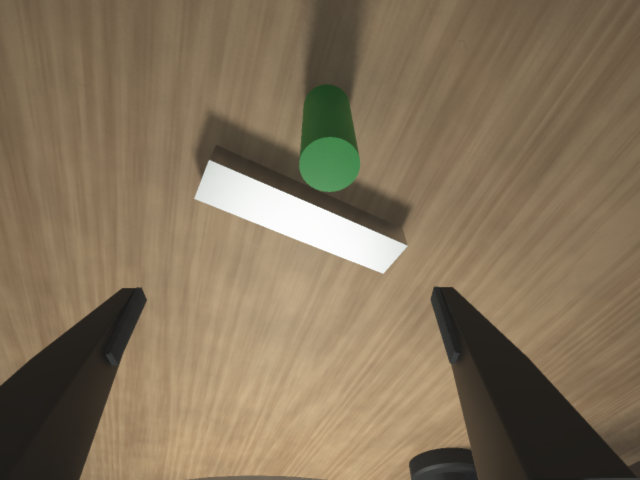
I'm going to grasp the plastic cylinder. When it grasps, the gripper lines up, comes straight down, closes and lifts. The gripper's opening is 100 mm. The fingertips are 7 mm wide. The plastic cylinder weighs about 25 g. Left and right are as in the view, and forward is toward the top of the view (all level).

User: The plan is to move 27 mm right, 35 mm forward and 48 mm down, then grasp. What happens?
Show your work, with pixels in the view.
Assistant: Open fingertips: [232, 139] and [490, 139]
Their height above the table: 57 mm
Way in: clear.
The fingers overlap it by 4 mm from their tips.
They meet a corner or a slope.
That's too steep for friction to hold.
Answer: It slips out as the fingers close.
